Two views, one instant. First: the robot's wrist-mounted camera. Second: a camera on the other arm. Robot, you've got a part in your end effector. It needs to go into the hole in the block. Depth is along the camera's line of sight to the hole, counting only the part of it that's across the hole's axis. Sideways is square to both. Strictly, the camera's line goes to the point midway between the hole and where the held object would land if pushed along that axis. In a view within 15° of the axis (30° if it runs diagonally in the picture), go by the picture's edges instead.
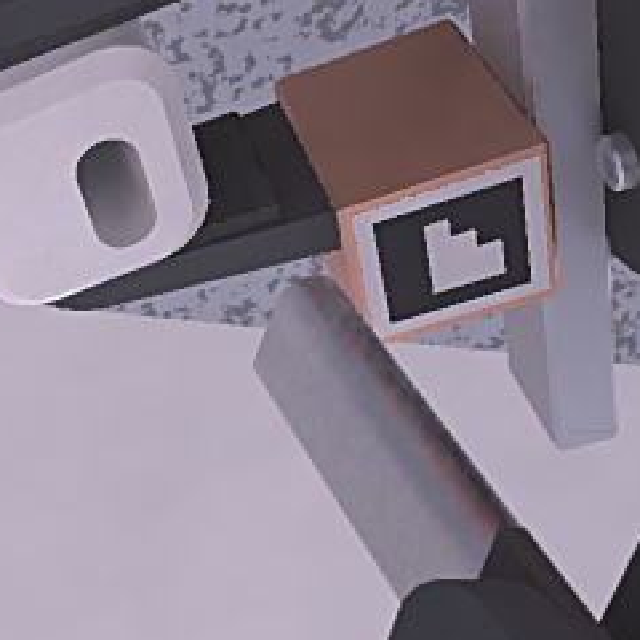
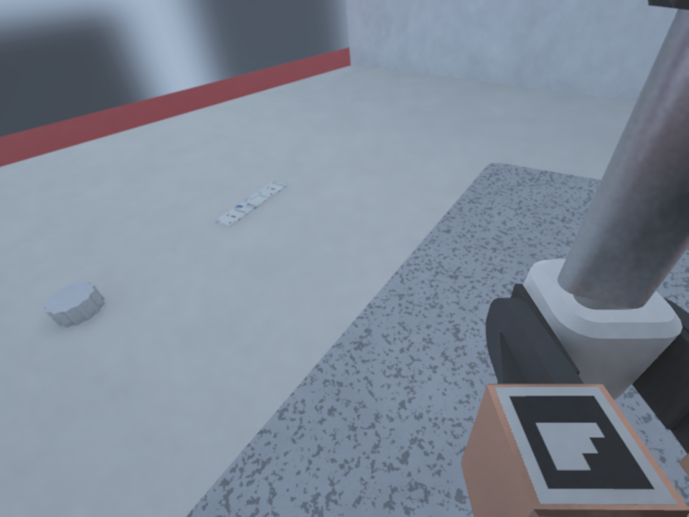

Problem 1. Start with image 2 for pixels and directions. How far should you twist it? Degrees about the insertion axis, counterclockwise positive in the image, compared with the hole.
+27

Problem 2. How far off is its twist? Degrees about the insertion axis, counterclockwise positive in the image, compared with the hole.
-27

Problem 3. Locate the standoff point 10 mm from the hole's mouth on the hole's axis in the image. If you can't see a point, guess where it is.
(632, 257)

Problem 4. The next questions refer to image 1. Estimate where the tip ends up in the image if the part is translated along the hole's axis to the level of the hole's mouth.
(248, 252)

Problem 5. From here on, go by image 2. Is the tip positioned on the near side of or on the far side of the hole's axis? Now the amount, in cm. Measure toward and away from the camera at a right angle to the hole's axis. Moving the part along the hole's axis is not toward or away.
Near side, 1.4 cm

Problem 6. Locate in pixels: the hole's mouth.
(605, 298)

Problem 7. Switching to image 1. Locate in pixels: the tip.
(295, 329)

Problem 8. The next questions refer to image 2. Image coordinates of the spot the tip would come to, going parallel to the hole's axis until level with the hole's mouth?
(568, 339)

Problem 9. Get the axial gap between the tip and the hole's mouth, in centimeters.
1.2 cm

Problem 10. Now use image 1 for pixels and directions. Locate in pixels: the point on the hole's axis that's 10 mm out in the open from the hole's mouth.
(147, 257)

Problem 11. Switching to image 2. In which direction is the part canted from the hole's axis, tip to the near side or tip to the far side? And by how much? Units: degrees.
Far side, 6°

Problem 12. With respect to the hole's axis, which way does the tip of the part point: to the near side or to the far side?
Far side

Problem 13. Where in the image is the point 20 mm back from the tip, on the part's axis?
(674, 162)

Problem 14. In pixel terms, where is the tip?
(599, 288)

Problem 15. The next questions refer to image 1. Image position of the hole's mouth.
(116, 195)

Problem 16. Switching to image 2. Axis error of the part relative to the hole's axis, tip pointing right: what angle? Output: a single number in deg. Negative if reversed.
1

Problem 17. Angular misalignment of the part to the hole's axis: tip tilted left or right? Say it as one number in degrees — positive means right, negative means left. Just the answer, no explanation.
1

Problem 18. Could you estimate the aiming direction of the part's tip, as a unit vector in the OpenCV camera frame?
[0.11, 0.72, 0.68]

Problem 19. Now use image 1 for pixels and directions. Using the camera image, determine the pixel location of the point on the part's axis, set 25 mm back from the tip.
(450, 553)
